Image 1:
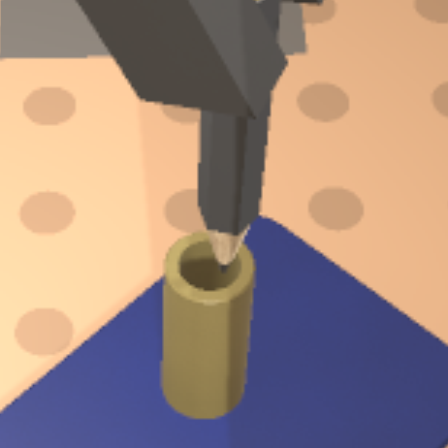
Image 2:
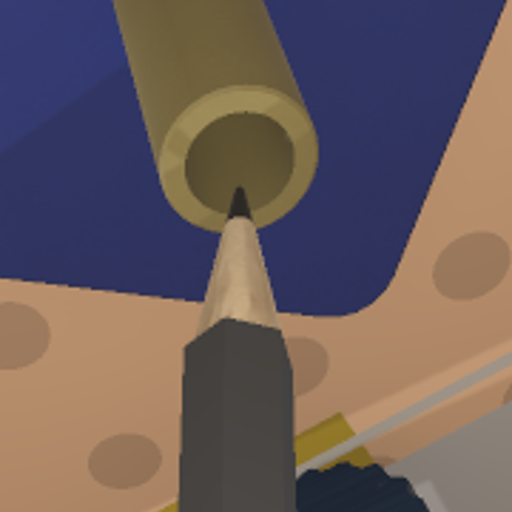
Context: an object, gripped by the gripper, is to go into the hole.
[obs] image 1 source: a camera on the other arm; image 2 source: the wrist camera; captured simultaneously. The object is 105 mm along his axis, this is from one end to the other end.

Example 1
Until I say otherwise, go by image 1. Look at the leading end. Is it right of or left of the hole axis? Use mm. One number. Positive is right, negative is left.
3
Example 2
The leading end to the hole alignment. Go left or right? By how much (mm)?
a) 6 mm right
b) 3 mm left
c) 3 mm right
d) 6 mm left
b
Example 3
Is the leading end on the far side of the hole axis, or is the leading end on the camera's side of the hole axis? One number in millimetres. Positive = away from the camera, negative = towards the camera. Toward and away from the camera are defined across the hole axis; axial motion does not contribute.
-1
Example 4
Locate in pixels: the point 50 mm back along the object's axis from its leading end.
[233, 133]
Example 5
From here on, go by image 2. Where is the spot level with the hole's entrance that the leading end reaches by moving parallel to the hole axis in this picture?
[239, 189]
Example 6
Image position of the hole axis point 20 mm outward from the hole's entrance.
[279, 282]
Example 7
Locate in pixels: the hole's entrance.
[240, 164]
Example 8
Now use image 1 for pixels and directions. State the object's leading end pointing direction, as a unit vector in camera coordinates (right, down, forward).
[0.08, 0.48, 0.88]
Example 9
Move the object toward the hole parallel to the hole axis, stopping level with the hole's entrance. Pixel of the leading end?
[223, 271]
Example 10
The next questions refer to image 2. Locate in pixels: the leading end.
[239, 191]
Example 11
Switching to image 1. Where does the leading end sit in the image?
[223, 270]
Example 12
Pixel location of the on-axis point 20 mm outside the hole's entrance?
[213, 195]
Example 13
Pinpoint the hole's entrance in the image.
[209, 265]
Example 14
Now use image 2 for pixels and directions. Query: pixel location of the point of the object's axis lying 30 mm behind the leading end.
[238, 401]
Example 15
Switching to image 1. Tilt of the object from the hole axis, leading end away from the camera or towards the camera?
Away
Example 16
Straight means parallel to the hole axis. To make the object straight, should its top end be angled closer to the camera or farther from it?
It should be angled farther from the camera.
